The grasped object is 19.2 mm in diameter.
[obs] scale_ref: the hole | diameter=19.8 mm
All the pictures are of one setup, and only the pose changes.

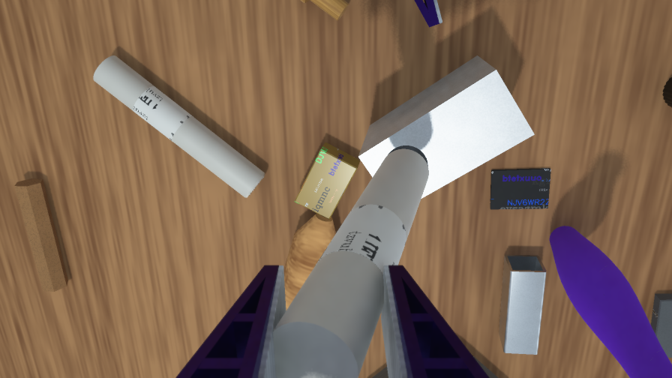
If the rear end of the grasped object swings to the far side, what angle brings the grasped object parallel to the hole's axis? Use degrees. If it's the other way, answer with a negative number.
-2
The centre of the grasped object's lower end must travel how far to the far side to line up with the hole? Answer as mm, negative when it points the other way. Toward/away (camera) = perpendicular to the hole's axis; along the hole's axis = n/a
6.2
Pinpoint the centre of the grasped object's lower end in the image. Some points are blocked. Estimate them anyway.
[405, 171]
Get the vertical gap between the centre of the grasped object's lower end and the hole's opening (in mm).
25.1

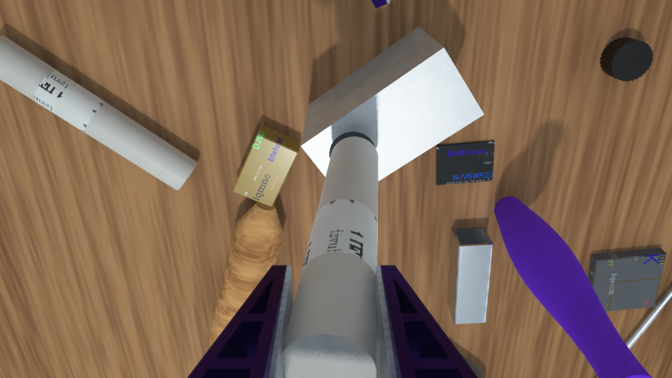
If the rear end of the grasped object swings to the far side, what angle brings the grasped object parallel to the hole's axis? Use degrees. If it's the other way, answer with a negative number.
1
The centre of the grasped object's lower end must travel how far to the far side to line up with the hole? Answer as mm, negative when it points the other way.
1.9
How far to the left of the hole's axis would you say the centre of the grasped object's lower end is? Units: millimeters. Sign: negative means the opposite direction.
-0.7
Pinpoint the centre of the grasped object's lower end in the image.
[354, 158]
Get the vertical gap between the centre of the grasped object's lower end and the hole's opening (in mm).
9.4

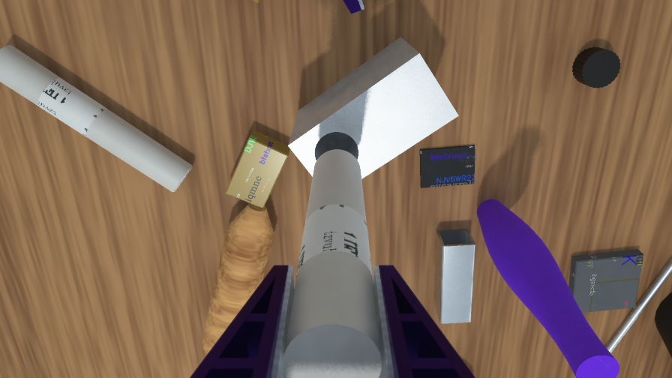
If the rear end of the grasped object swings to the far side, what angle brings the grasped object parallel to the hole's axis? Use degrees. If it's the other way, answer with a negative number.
2
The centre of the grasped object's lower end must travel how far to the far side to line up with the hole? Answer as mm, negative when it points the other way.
-0.1
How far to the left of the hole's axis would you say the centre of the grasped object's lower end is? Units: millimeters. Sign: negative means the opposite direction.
-0.2
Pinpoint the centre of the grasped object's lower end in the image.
[337, 171]
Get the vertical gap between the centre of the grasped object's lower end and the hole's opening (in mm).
21.8

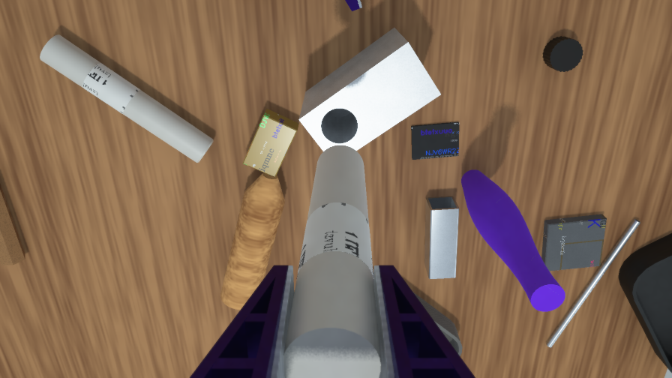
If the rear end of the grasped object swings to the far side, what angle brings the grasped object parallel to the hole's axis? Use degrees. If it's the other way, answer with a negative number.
2
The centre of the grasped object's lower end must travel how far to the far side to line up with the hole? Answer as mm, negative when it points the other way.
4.2
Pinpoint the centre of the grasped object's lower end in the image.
[340, 166]
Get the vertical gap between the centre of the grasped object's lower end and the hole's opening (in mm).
67.4

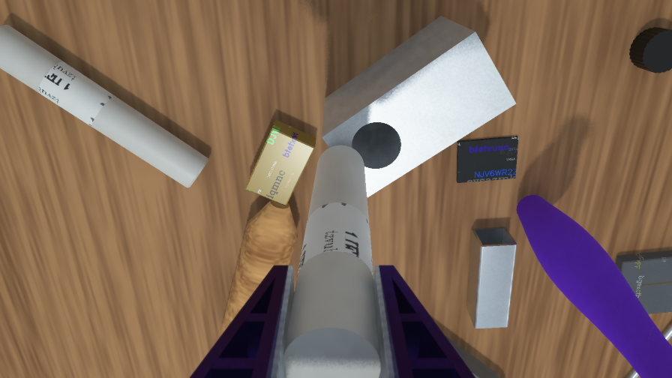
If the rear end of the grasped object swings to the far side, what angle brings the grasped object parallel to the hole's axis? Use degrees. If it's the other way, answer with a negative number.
2
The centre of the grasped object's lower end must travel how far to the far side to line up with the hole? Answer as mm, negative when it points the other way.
-6.9
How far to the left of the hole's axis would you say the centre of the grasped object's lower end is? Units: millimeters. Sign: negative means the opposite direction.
15.2
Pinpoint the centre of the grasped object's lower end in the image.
[340, 166]
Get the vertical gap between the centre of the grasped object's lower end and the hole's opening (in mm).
0.5

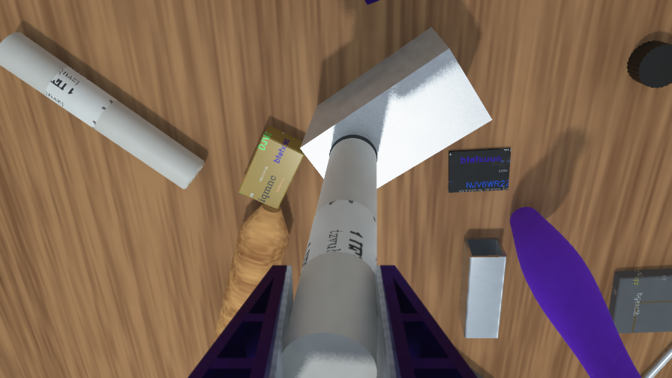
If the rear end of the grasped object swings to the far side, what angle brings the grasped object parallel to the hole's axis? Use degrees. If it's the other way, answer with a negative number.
0
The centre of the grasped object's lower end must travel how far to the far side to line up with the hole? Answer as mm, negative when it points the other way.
0.0
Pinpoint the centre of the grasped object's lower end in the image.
[352, 159]
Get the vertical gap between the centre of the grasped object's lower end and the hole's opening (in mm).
2.2

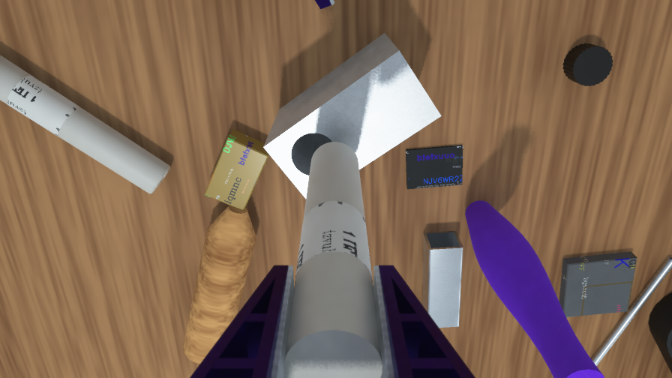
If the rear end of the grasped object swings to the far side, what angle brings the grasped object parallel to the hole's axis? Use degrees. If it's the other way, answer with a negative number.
0
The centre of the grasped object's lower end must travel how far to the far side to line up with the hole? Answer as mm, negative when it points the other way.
1.7
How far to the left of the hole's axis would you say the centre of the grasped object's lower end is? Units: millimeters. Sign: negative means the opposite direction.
-8.7
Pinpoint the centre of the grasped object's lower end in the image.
[334, 163]
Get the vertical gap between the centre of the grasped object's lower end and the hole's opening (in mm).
12.8

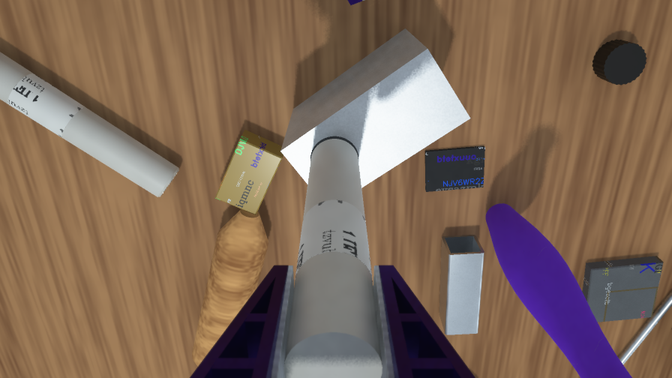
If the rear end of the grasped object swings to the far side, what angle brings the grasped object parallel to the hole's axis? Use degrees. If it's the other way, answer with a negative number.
0
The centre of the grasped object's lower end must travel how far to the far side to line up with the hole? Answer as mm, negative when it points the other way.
0.0
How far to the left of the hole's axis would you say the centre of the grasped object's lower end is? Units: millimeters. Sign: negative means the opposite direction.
0.0
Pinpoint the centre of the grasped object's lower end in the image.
[334, 160]
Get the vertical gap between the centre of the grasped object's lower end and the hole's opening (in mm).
1.1
